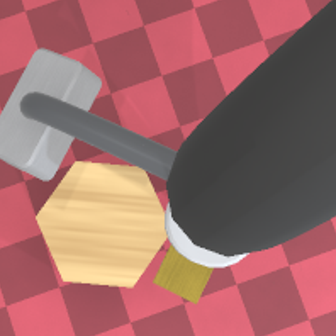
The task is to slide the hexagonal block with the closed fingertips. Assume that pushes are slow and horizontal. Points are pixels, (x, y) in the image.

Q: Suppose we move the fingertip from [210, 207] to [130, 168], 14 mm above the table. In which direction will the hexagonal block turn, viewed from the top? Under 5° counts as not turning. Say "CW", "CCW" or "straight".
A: CCW
